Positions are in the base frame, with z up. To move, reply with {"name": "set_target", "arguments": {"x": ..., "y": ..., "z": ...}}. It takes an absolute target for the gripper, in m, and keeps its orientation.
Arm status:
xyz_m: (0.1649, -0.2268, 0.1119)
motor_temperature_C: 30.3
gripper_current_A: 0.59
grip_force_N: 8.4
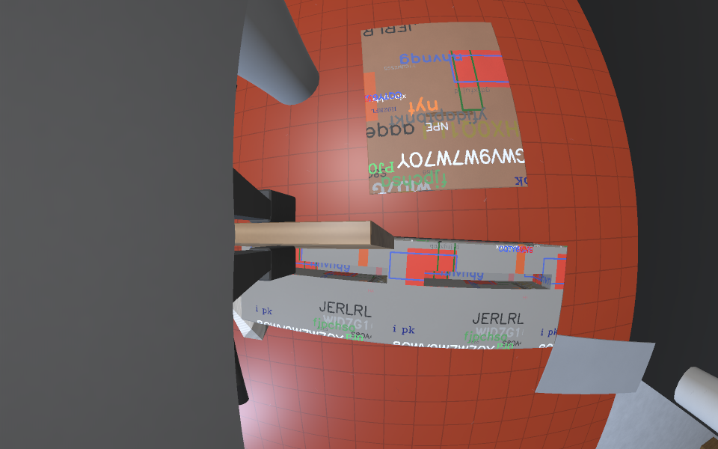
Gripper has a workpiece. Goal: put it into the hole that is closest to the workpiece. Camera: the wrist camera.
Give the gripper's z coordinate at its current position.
0.1119 m
